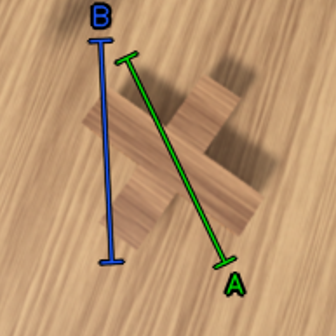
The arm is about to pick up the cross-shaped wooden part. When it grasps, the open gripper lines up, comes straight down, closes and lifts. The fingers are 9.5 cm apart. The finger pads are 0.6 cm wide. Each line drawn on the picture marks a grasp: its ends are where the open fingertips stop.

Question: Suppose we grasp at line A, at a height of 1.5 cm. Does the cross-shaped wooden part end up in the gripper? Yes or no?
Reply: Yes
